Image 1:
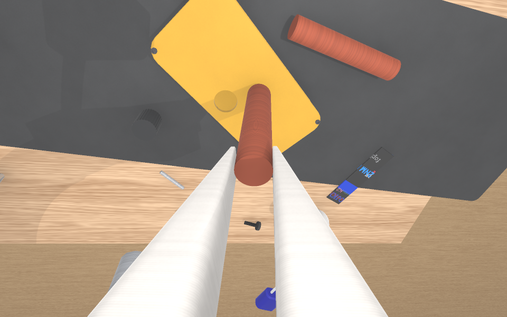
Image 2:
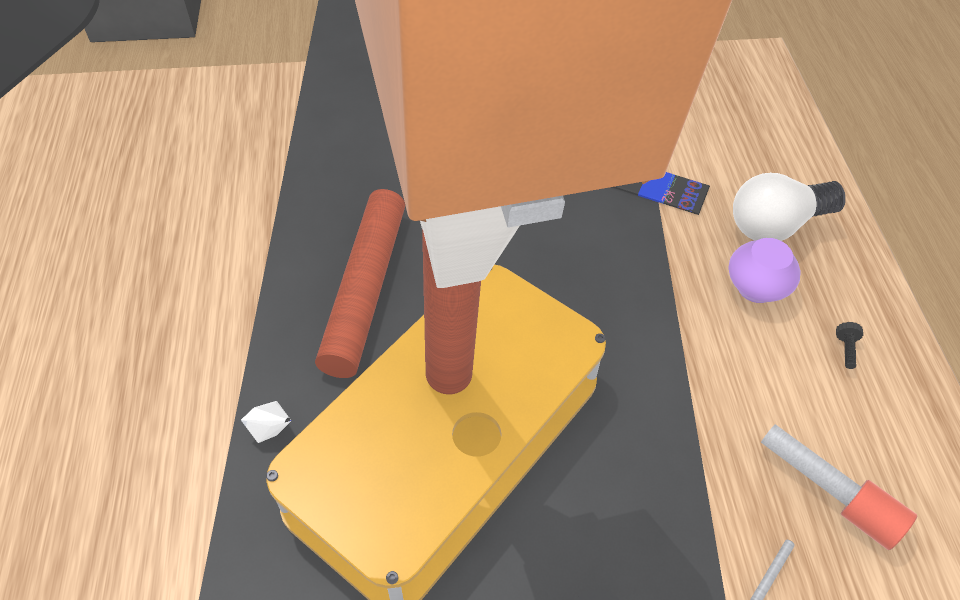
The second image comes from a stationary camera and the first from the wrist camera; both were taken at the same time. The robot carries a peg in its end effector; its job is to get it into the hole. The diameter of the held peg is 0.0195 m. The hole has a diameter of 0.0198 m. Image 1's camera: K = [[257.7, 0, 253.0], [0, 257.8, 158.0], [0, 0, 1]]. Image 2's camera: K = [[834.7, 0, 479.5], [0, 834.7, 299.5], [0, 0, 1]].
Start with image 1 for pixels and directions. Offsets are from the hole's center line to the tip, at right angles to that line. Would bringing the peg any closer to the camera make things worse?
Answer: Yes
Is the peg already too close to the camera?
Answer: Yes
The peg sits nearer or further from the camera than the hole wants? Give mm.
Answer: Nearer, 3.5 mm.
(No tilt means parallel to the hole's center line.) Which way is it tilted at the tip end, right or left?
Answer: right
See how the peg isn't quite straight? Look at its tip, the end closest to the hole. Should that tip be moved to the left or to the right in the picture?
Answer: Left
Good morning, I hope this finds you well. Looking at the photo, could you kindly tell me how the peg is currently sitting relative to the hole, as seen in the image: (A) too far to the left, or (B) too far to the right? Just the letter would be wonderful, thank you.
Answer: B
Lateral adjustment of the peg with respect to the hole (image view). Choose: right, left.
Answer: Left
